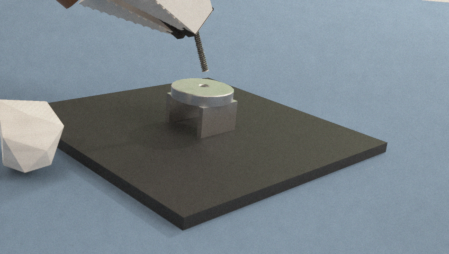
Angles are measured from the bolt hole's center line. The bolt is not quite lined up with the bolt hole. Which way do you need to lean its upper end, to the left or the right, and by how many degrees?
To the right, 18°
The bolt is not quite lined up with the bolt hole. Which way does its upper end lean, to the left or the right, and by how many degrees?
To the left, 18°
